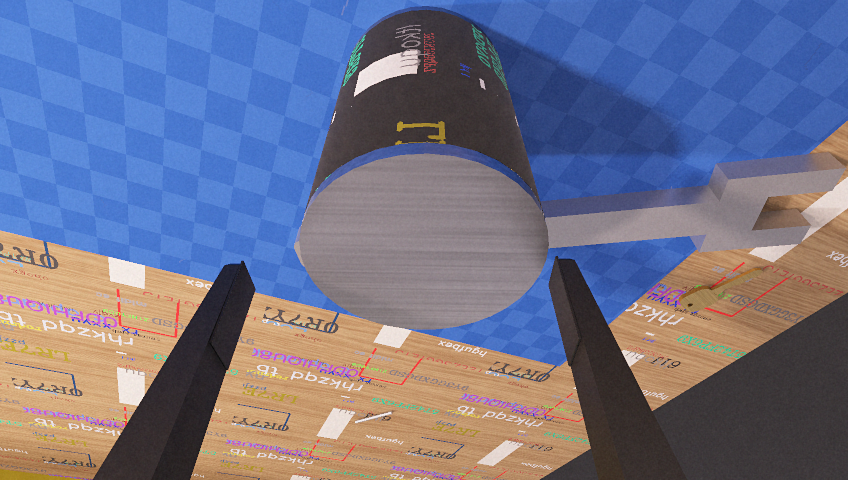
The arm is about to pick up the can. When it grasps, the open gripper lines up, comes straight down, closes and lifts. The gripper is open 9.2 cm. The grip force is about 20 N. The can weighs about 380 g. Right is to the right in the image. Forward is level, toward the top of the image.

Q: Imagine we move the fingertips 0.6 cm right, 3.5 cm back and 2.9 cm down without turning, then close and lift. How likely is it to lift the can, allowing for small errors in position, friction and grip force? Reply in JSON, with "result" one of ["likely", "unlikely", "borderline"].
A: {"result": "unlikely"}
